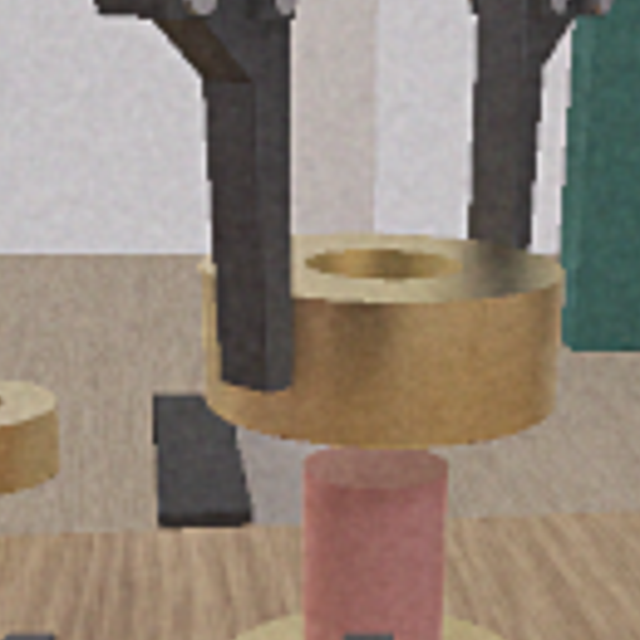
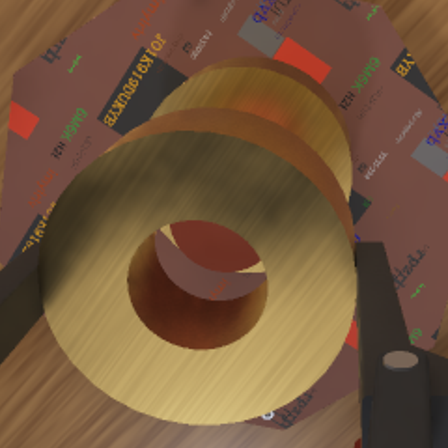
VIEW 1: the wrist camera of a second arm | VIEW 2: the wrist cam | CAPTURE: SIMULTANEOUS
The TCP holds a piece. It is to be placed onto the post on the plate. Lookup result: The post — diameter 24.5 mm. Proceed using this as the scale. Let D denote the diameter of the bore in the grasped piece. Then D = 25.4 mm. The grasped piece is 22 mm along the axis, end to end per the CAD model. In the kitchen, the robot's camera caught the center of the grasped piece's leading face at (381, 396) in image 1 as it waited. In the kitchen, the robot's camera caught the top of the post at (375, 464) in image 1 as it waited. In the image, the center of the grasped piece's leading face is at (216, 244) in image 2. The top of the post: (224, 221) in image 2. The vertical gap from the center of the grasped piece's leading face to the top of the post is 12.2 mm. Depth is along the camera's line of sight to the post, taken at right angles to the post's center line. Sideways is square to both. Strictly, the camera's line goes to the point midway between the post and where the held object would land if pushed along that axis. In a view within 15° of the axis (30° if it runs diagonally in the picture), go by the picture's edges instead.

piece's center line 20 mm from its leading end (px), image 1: (383, 275)
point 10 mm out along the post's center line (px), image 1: (376, 407)
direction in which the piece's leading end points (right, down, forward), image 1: [-0.03, 0.92, 0.38]
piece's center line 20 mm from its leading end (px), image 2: (199, 282)
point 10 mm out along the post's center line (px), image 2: (217, 236)
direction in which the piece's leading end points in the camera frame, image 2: [0.00, -0.30, 0.95]
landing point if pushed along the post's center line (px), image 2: (224, 225)
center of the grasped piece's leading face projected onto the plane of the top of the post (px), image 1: (380, 465)
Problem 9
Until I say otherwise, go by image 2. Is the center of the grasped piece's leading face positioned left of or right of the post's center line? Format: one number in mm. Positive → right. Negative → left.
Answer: 0.5
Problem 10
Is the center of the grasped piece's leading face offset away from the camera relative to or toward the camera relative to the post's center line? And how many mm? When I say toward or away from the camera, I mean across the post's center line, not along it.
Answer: away, 0.9 mm
